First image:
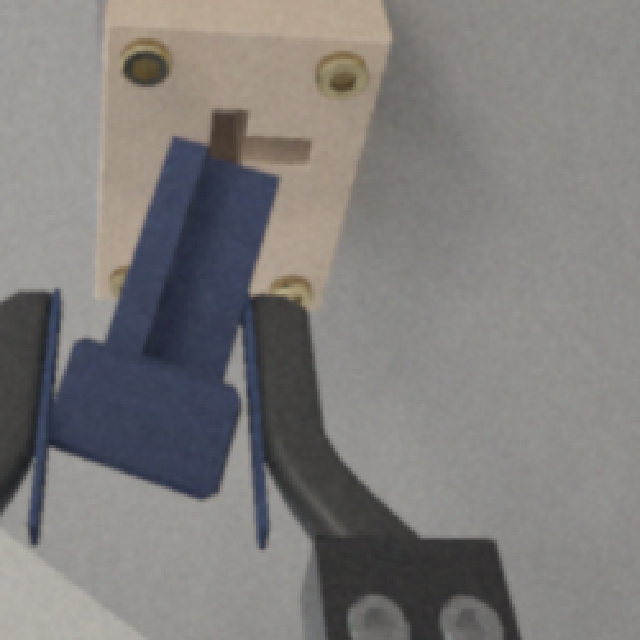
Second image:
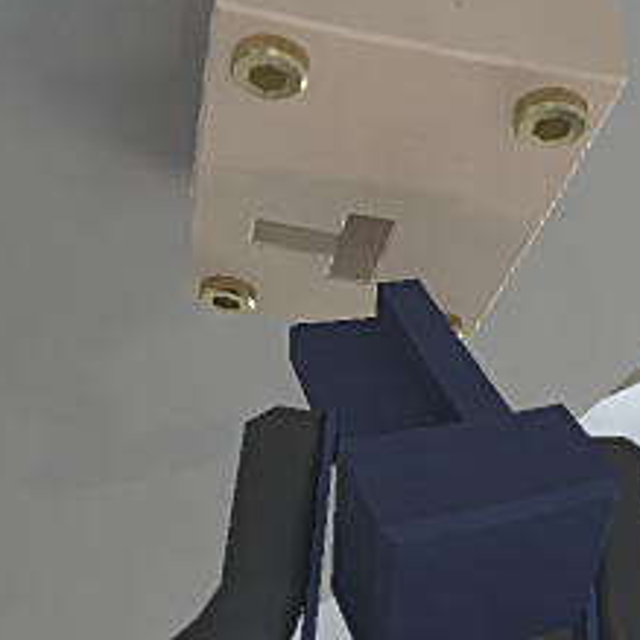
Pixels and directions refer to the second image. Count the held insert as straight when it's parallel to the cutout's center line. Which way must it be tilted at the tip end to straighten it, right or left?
right
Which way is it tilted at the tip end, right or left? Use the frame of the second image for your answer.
left
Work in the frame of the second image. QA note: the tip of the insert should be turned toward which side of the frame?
Right
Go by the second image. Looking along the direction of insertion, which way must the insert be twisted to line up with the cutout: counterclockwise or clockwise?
clockwise
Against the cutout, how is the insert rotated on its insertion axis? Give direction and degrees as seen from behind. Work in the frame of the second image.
Anticlockwise 4°
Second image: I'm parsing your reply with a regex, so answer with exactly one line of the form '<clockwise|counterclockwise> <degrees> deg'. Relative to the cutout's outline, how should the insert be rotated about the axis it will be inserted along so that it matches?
clockwise 4 deg
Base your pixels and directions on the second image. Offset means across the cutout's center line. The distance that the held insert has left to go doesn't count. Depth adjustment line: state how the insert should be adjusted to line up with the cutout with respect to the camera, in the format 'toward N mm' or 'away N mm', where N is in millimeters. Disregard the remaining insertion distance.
toward 5.3 mm
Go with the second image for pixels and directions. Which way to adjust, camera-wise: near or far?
Near.
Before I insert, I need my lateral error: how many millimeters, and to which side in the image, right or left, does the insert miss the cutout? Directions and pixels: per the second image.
4.7 mm, right
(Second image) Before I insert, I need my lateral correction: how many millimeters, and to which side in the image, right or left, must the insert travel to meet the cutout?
4.7 mm, left
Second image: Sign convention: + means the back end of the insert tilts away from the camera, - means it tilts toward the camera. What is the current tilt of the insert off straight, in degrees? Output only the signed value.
-30
